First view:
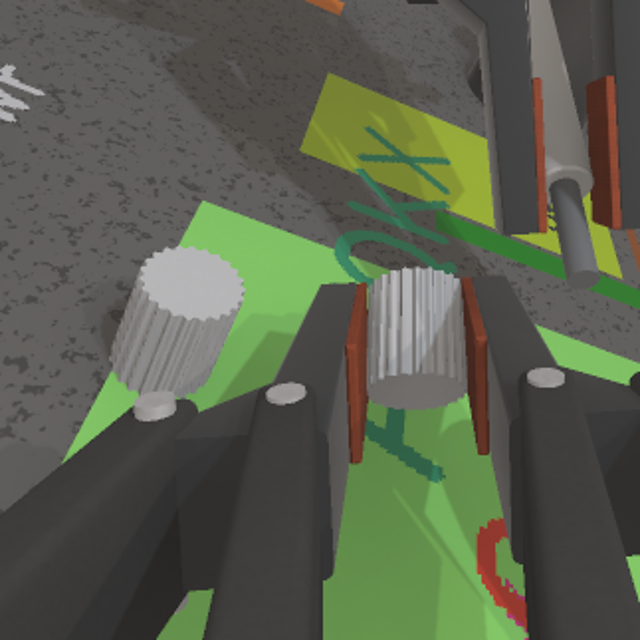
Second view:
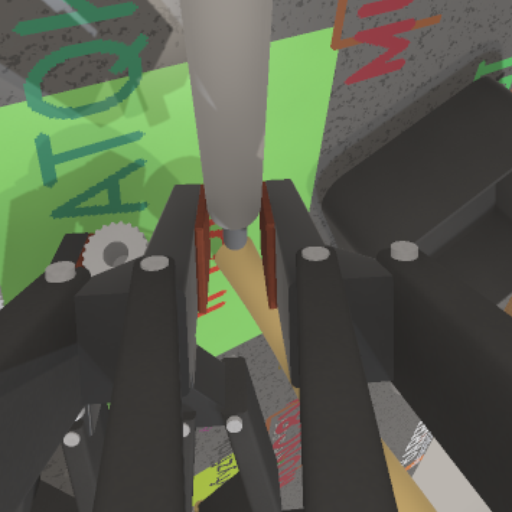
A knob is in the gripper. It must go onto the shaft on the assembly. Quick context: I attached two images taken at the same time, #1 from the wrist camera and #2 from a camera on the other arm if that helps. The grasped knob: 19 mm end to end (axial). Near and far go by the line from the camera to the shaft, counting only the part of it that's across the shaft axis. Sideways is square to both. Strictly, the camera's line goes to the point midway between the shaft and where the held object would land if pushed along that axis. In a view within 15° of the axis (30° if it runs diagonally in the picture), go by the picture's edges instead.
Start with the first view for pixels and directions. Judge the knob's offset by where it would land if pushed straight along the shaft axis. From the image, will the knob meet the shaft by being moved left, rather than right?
No

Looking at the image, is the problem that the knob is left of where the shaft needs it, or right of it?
It's left of it.

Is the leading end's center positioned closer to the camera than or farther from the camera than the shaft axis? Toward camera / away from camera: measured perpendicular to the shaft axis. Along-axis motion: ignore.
closer

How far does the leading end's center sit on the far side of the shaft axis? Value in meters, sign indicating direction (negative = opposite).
-0.006

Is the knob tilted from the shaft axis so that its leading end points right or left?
right

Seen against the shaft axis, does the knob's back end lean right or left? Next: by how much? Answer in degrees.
left, 2°

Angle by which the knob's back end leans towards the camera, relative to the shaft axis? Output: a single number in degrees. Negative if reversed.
-5

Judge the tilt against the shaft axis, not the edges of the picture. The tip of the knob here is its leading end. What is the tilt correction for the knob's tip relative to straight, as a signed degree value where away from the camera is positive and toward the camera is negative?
+5°
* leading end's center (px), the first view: x=416, y=290
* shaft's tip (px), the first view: x=583, y=280
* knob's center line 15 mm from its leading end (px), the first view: x=416, y=368
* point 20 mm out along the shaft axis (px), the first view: x=603, y=376
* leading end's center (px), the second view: x=115, y=253
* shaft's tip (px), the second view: x=235, y=238
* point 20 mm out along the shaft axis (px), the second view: x=236, y=261
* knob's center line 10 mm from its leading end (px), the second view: x=121, y=262
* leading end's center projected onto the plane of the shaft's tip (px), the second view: x=114, y=252
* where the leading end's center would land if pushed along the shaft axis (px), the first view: x=416, y=283

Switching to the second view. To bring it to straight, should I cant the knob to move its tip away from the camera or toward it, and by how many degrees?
Tip away from the camera, 6°

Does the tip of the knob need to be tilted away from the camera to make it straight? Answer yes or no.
yes
